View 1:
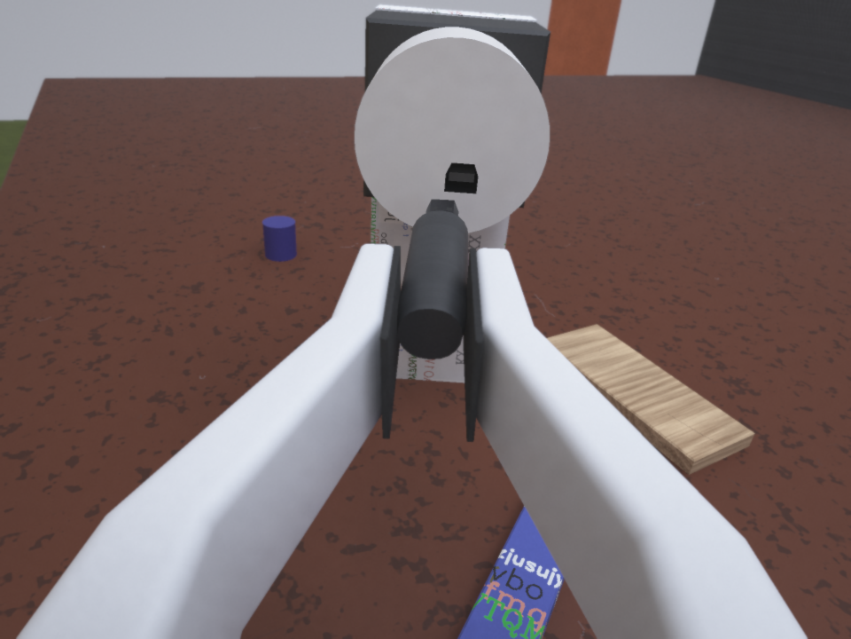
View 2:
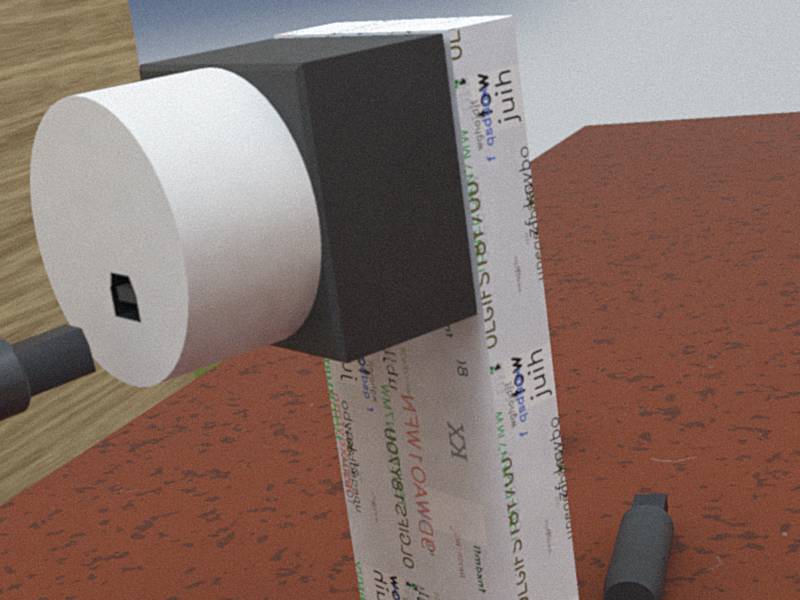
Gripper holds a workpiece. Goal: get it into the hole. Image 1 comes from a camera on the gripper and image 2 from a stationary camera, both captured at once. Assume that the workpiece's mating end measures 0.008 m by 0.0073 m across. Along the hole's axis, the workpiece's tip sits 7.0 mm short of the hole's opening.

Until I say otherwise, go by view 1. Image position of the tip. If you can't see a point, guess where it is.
[442, 213]

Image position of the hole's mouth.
[461, 178]

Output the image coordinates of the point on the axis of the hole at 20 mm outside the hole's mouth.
[463, 206]

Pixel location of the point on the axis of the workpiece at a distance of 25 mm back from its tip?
[437, 261]

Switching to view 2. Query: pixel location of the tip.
[80, 346]

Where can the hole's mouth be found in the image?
[123, 296]

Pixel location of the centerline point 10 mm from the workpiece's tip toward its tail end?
[23, 368]

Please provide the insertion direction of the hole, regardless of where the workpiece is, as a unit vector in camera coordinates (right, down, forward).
[0.75, -0.27, 0.60]

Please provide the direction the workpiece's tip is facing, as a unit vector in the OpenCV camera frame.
[0.77, -0.32, 0.56]

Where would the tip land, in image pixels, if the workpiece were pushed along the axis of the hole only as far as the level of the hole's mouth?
[118, 334]

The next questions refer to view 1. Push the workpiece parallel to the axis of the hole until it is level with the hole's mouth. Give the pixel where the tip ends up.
[442, 203]

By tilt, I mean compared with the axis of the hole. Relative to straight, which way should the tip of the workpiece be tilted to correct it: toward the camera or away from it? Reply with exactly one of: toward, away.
away

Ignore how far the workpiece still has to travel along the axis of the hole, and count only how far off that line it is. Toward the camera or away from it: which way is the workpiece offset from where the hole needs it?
Away

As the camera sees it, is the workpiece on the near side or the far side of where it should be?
the far side

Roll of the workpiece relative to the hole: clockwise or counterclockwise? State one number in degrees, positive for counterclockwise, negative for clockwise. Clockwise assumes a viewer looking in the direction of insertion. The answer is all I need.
2.2

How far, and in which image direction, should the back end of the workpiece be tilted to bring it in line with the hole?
2.5° to the right

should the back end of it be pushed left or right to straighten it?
right

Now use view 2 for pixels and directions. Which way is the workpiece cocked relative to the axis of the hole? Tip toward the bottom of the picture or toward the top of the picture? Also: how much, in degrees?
2.9° up

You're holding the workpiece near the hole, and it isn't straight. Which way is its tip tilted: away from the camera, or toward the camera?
toward

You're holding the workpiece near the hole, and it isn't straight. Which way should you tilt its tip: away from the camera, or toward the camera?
away
